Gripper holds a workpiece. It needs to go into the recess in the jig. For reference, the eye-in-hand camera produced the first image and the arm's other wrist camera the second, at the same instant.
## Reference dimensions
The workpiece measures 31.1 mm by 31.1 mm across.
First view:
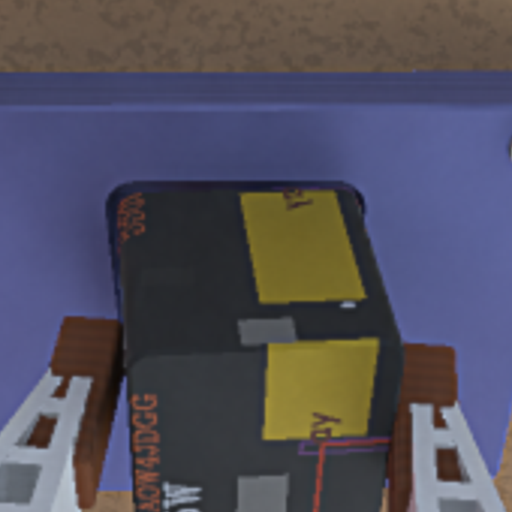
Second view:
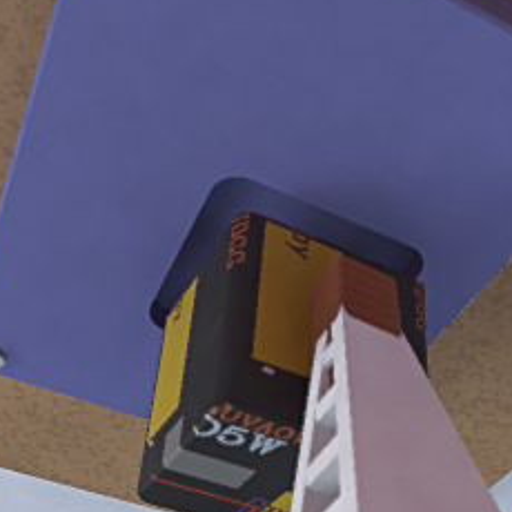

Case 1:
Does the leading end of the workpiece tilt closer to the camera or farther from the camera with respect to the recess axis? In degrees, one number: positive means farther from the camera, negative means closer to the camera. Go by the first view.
1.4

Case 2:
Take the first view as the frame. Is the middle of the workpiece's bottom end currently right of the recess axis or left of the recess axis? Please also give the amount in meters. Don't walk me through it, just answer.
Left, 0.0001 m

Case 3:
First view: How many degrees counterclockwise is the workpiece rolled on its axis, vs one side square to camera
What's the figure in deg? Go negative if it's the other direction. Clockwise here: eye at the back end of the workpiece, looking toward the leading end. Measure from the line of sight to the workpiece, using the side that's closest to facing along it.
-8.9

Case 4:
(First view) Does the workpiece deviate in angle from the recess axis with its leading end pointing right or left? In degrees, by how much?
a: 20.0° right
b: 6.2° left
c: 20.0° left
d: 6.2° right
b

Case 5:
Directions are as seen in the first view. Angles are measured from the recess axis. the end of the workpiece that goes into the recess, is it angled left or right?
left

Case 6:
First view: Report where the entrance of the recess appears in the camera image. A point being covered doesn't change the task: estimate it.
(237, 286)

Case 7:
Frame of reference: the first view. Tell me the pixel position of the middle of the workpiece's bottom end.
(236, 285)

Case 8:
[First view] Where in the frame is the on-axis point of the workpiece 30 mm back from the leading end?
(261, 438)

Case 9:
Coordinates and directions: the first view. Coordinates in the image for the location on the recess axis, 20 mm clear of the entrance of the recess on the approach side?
(236, 384)

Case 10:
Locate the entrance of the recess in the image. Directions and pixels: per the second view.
(281, 291)

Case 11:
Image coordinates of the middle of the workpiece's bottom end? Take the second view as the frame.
(290, 304)

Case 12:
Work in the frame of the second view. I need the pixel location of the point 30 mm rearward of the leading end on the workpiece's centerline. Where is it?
(278, 476)

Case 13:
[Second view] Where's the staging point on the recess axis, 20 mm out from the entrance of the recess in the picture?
(276, 390)

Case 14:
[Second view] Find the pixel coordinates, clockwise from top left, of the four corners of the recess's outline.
(222, 167), (435, 256), (326, 386), (141, 323)

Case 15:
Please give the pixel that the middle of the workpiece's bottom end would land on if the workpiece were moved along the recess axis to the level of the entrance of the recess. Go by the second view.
(291, 294)

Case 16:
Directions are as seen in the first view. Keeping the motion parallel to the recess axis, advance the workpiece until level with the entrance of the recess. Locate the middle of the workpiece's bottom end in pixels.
(236, 276)

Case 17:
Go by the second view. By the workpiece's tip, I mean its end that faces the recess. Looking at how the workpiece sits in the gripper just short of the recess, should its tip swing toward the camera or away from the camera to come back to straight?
Its tip should swing 6.2° away from the camera.

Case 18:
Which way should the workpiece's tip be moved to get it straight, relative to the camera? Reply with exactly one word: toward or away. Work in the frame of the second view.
away
